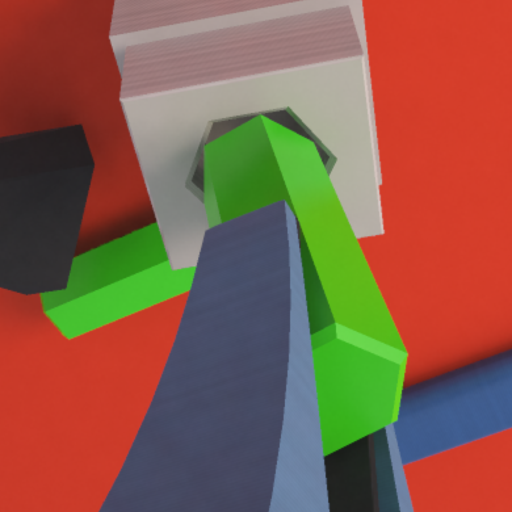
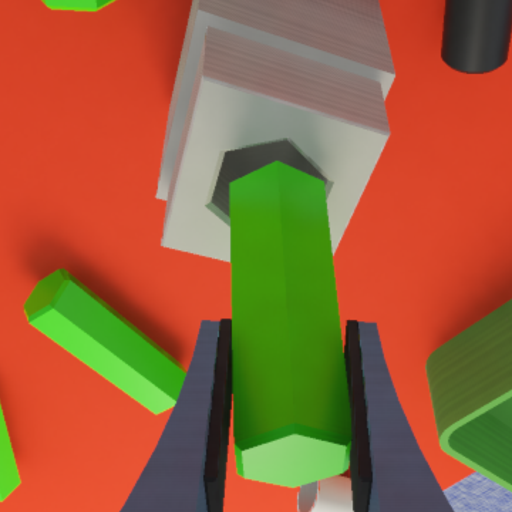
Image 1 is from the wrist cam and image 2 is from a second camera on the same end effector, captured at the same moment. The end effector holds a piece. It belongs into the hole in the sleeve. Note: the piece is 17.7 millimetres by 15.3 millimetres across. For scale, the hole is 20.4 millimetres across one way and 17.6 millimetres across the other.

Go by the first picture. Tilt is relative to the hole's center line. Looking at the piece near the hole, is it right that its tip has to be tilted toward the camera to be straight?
Yes
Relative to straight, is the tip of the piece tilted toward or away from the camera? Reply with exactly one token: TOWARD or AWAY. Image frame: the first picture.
AWAY
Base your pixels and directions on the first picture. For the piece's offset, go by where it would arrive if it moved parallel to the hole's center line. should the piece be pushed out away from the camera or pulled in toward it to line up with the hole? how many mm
pushed out away from the camera, 1.3 mm
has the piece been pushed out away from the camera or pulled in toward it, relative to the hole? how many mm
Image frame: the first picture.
pulled in toward the camera, 1.3 mm
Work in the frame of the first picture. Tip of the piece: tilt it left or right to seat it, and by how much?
Right by 6°
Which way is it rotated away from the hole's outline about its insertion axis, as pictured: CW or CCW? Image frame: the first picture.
CCW
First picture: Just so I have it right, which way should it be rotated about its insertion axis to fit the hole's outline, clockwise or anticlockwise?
Clockwise
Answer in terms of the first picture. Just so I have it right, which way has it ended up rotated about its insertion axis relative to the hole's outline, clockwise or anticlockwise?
Anticlockwise
